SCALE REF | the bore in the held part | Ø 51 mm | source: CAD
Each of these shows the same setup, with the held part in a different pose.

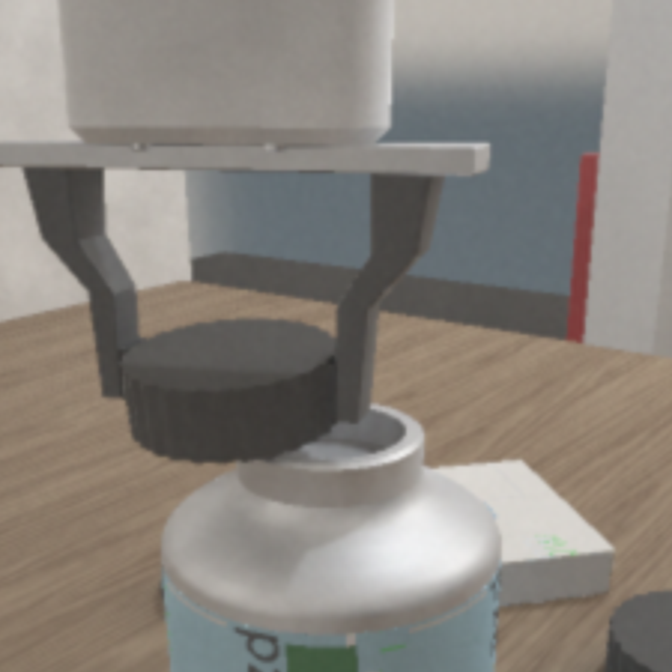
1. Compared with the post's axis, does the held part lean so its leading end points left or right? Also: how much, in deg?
right, 3°
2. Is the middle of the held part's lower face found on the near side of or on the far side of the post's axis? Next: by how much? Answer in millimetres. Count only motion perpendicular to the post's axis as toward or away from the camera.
far side, 6 mm
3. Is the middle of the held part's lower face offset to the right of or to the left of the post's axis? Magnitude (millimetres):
left, 24 mm
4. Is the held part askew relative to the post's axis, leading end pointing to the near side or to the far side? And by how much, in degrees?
far side, 4°
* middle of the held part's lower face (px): (236, 417)

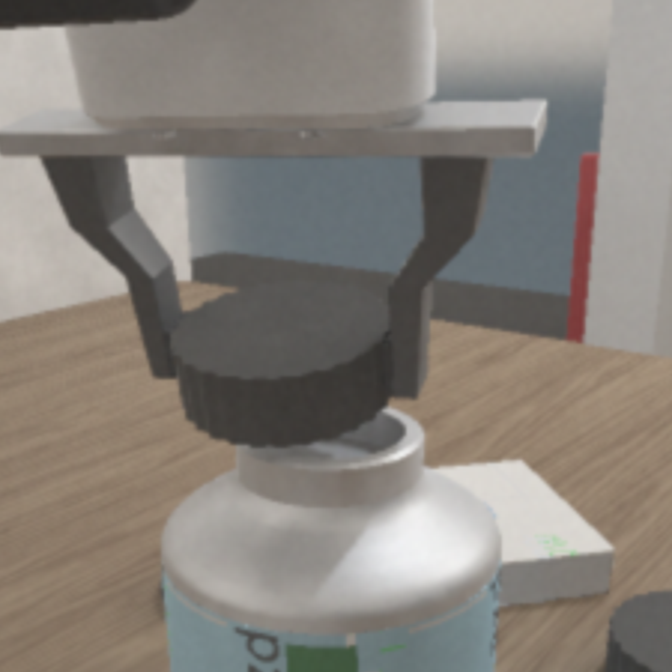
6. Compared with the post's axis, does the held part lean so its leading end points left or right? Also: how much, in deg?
right, 4°
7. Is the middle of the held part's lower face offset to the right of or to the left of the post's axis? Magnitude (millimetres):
left, 10 mm
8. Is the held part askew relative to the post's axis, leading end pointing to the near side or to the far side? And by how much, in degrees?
far side, 11°
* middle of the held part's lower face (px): (288, 389)

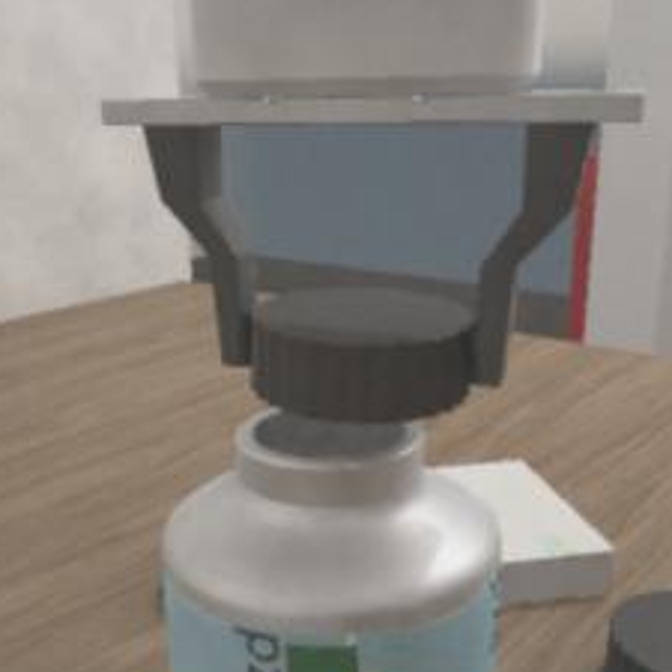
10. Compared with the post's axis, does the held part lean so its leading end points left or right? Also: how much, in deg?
left, 2°
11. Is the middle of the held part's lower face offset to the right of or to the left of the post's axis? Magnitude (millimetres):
right, 8 mm
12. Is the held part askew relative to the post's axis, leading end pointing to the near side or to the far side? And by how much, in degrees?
far side, 1°
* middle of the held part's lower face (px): (359, 384)

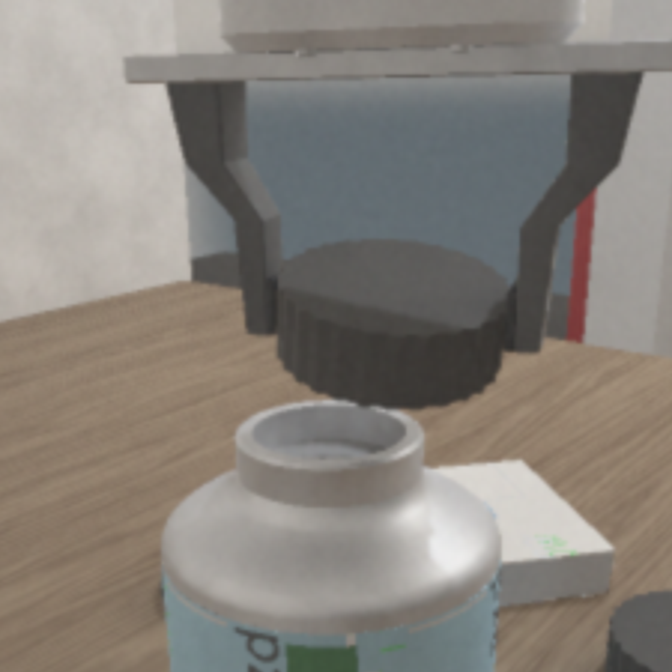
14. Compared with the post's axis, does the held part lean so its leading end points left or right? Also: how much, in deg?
left, 4°
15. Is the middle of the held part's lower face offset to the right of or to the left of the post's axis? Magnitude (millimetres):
right, 15 mm
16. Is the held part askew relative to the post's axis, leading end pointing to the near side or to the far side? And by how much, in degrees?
far side, 12°
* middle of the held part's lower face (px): (388, 351)

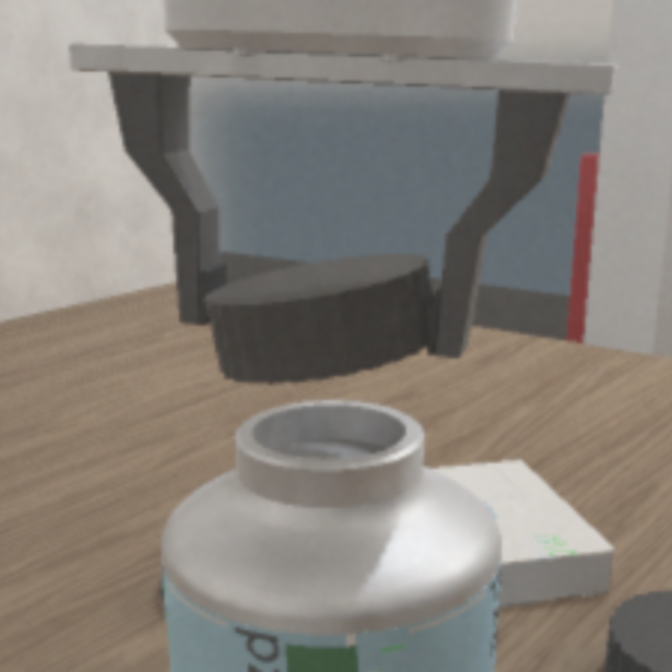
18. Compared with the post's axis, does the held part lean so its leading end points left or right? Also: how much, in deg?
right, 9°
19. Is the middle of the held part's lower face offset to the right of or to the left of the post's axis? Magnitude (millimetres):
0 mm
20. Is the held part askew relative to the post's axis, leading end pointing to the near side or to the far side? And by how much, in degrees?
near side, 2°
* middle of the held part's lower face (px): (328, 350)

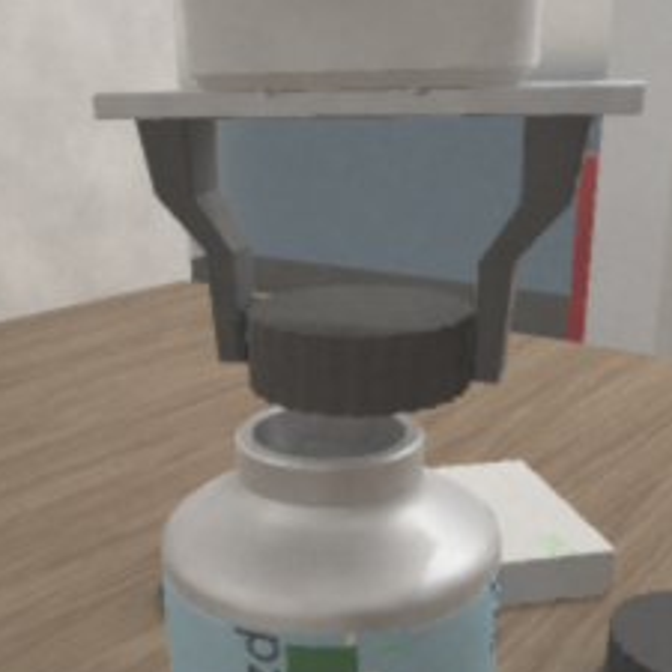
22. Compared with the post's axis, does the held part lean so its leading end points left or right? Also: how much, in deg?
0°
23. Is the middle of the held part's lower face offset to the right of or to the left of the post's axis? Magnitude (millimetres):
right, 8 mm
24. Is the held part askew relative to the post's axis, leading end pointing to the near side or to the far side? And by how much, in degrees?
0°
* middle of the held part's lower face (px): (359, 380)

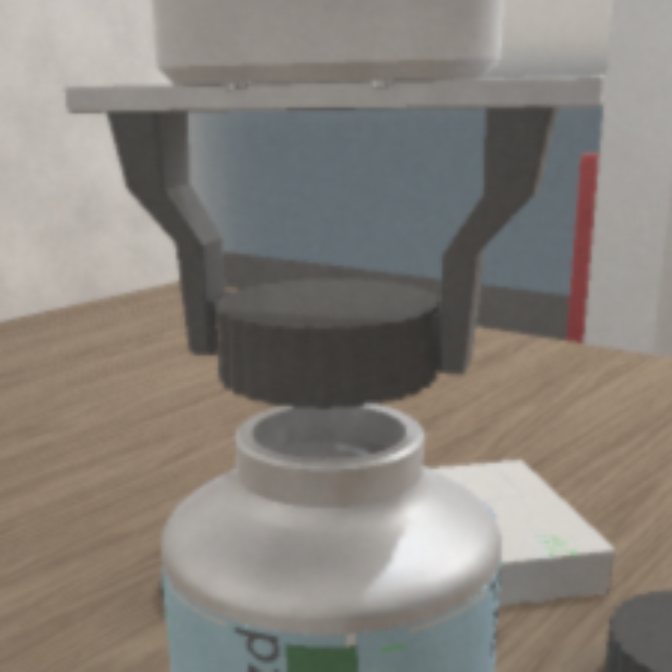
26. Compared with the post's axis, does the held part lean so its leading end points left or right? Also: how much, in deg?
0°
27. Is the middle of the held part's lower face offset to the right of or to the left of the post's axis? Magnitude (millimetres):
0 mm
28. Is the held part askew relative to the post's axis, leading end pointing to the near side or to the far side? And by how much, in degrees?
0°
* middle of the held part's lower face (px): (328, 373)
